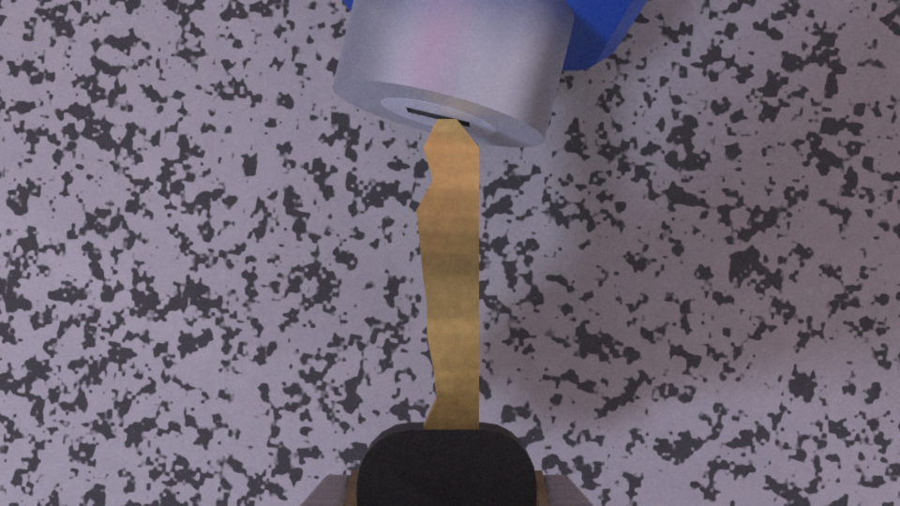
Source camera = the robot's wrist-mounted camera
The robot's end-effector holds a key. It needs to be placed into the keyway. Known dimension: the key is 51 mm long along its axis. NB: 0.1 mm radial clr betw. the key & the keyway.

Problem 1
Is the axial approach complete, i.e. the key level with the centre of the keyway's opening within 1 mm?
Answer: yes
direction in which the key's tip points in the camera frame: [0.00, -1.00, 0.01]
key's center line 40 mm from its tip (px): (446, 499)
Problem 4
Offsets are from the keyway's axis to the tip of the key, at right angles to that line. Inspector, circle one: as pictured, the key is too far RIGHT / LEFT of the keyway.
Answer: Right
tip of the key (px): (446, 121)
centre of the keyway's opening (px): (438, 116)
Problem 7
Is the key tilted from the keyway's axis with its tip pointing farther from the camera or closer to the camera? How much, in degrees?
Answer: farther, 1 degree
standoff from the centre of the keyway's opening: 0.4 mm
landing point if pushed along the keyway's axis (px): (447, 117)
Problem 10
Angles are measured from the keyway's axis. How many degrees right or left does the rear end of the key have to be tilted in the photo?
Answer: 14° left.
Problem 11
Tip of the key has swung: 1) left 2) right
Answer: 1
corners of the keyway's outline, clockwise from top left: (405, 106), (469, 121), (470, 127), (408, 112)
